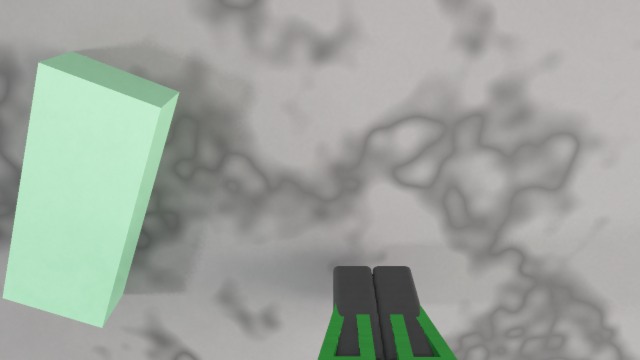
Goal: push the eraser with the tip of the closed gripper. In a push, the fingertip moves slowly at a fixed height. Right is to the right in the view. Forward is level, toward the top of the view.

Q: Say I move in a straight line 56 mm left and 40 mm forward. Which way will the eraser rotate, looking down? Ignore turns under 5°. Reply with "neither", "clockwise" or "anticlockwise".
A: anticlockwise

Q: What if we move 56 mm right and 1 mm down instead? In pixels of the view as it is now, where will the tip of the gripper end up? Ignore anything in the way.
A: [617, 296]
